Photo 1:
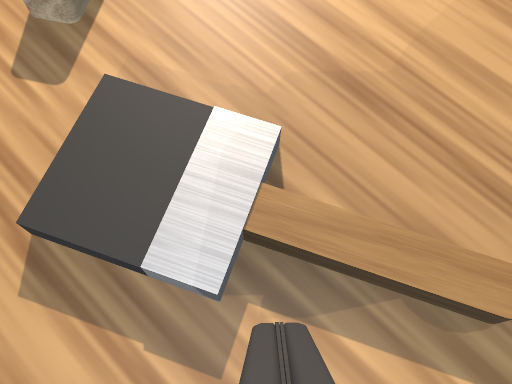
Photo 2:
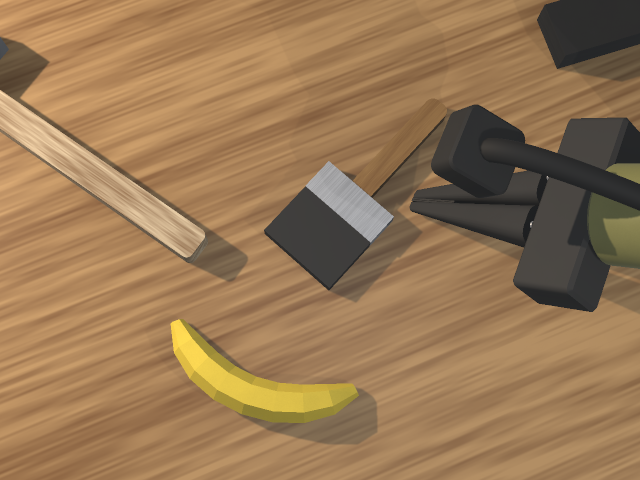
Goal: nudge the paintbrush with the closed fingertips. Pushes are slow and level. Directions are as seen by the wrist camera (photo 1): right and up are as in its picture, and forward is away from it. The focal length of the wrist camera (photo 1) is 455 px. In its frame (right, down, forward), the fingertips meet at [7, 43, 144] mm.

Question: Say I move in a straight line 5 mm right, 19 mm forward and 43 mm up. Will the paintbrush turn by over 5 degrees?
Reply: Yes.
